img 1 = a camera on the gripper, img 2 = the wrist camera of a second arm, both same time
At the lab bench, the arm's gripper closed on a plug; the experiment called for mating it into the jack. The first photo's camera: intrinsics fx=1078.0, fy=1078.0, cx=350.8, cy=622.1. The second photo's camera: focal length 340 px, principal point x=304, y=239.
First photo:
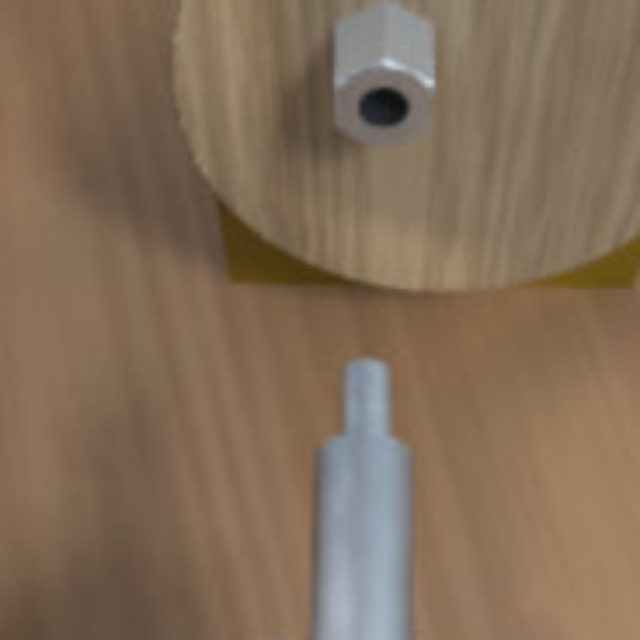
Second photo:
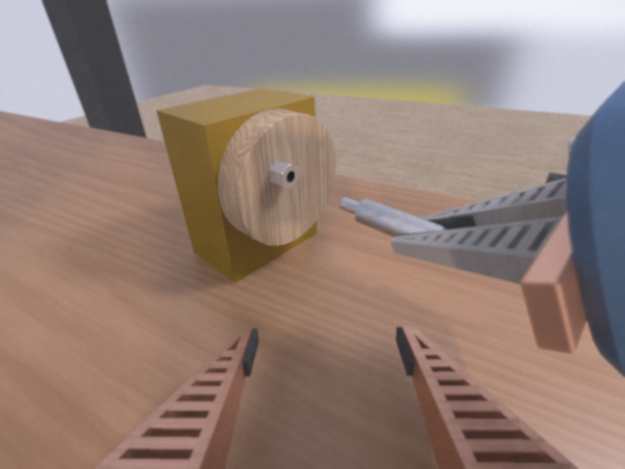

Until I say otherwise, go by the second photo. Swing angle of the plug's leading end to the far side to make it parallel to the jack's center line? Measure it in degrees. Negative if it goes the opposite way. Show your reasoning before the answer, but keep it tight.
Leading end at x=341, y=202
30 mm back along its center line: x=402, y=226
If it were straight, that would be at x=402, y=226
The difference has a component of 0.0 px to the near side
At about 1.01 px/mm, that's 0.0 / 1.01 = 0.0 mm
Its back end leans asin(0.0 / 30) = 0° that way
So: 0
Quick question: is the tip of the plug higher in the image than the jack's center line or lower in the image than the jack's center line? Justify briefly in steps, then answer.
Leading end at x=341, y=202, jack at x=290, y=176
Gap along the axis ≈ 33.9 mm
Pushed straight in, it lands at x=288, y=182
Its miss has a component of 5.7 px toward the bottom of the picture
Scale that way ≈ 2.03 px/mm
Offset = 5.7 / 2.03 = 2.8 mm
So: lower
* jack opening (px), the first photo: x=383, y=107
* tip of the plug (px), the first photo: x=365, y=367
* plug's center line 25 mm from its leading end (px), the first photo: x=362, y=581
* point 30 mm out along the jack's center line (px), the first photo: x=381, y=324
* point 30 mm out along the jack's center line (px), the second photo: x=337, y=194
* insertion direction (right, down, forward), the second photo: [-0.72, -0.37, 0.59]
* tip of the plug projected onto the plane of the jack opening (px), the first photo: x=369, y=122
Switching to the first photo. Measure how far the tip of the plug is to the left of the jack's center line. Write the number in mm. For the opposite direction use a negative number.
1.7
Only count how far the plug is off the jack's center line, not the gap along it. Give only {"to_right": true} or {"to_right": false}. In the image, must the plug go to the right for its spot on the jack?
{"to_right": true}
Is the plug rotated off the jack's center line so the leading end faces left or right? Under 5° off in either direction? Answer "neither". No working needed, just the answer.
neither
